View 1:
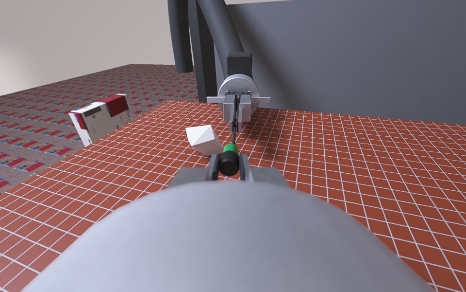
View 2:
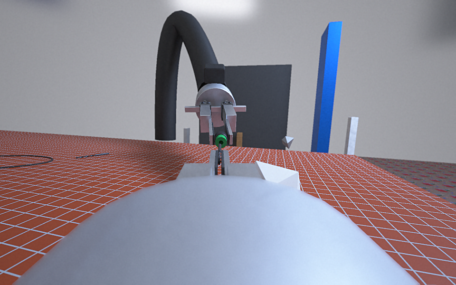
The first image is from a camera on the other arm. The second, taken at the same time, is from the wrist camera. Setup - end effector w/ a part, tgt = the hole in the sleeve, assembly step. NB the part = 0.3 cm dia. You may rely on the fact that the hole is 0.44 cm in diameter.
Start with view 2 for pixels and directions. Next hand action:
Move the part 1 mm right. Then push it straight in.
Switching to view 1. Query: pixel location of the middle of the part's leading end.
(233, 144)
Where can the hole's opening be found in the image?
(230, 149)
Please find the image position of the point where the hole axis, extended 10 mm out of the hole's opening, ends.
(231, 144)
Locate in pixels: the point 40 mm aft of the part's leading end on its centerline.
(235, 128)
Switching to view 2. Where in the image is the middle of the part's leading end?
(219, 145)
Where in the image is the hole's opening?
(221, 142)
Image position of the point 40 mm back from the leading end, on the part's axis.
(219, 158)
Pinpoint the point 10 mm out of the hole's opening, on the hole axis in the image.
(221, 145)
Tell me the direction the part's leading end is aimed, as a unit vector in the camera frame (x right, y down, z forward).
[-0.03, -0.25, 0.97]
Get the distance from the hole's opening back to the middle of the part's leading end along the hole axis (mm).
10 mm
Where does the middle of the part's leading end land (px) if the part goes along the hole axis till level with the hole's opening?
(219, 142)
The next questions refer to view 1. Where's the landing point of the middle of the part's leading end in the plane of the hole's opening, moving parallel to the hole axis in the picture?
(232, 150)
